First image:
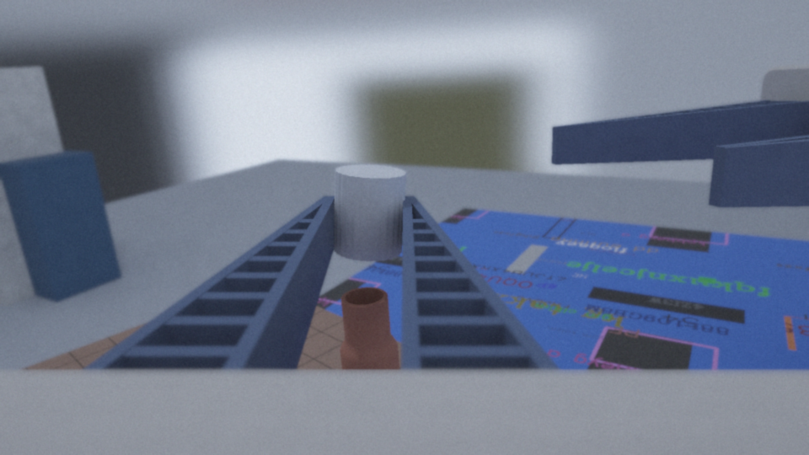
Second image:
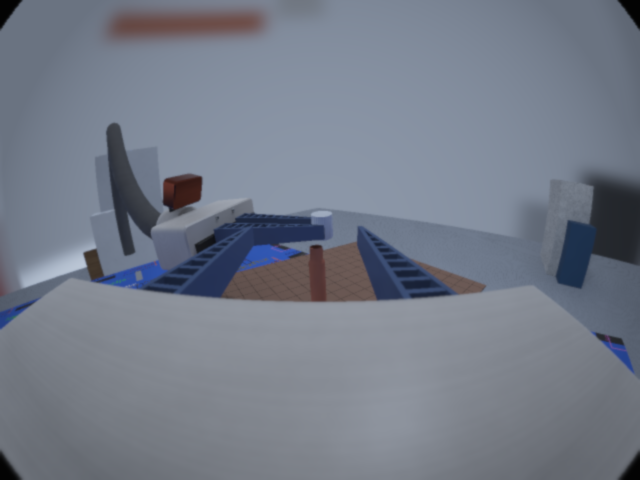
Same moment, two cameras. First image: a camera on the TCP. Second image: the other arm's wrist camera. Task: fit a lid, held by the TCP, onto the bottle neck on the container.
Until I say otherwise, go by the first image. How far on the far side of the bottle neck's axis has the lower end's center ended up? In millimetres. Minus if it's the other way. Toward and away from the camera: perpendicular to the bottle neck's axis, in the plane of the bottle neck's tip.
8.3

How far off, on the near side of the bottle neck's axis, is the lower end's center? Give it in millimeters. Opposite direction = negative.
-8.3

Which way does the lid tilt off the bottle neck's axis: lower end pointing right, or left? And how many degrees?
Left, 7°

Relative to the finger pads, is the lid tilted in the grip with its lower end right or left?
Left

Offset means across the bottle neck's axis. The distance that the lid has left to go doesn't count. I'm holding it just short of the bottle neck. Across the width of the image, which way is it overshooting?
To the right.

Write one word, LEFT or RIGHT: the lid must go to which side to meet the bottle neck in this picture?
LEFT
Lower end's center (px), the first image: x=367, y=249
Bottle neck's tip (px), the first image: x=364, y=296
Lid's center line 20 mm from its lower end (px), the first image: x=370, y=187
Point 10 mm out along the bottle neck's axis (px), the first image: x=361, y=265
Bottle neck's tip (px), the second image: x=315, y=246
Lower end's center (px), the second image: x=322, y=236
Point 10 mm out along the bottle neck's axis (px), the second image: x=315, y=237
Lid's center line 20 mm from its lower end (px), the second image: x=321, y=218
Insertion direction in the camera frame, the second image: [0.04, 0.96, 0.29]
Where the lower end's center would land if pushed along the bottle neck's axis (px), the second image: x=323, y=247
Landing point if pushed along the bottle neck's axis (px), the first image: x=370, y=284

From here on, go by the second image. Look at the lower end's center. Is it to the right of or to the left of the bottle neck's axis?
Right
